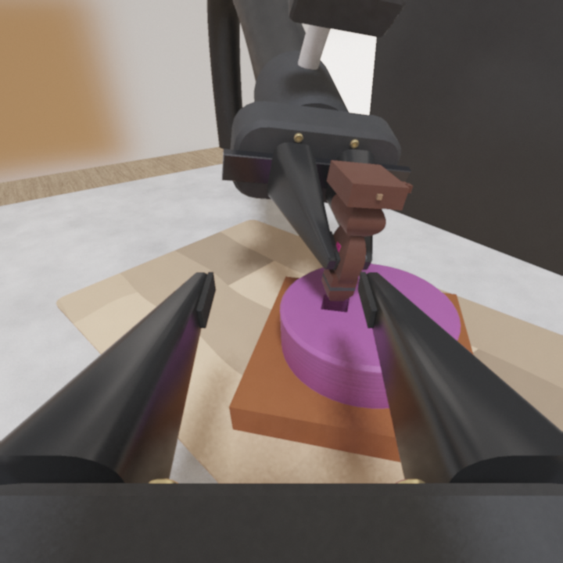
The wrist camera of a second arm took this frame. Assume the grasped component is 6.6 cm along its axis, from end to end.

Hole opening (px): (335, 303)
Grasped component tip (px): (334, 296)
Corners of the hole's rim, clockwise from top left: (324, 294), (349, 297), (347, 312), (320, 309)
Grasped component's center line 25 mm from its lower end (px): (345, 256)
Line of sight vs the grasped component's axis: 56°
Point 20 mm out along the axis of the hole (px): (337, 271)
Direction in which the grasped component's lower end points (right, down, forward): [-0.14, 0.82, 0.55]
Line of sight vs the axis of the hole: 54°
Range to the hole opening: 20.0 cm
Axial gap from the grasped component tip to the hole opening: 6 mm
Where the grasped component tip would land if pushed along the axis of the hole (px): (334, 305)
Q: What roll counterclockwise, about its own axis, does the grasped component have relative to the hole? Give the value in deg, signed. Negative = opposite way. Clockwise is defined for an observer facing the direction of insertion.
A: 24
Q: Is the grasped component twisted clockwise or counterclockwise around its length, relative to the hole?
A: Counterclockwise
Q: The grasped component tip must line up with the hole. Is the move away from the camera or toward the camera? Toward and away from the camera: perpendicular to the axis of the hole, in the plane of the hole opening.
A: Away
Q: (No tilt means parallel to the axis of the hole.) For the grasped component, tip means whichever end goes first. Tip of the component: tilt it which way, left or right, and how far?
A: 10° to the right
